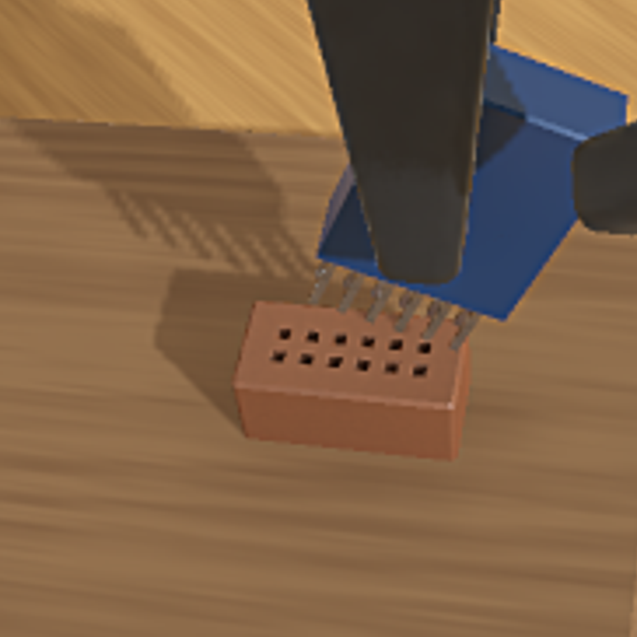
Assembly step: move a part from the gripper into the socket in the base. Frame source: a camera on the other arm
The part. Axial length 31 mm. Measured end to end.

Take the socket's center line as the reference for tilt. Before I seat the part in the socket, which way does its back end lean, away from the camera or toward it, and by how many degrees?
Toward the camera, by 7 degrees.
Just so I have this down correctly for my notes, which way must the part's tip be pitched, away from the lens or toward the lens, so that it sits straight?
Toward
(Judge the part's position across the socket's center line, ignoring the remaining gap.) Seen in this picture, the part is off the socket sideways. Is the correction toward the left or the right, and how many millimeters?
Toward the left, 3.4 mm
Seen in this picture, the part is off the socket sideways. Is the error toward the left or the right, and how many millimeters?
Toward the right, 3.4 mm
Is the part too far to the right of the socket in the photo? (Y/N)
Y
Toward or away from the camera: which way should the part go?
Away from the camera
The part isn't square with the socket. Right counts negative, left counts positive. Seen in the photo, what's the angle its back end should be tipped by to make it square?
21°
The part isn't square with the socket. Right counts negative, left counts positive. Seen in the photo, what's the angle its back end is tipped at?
-21°
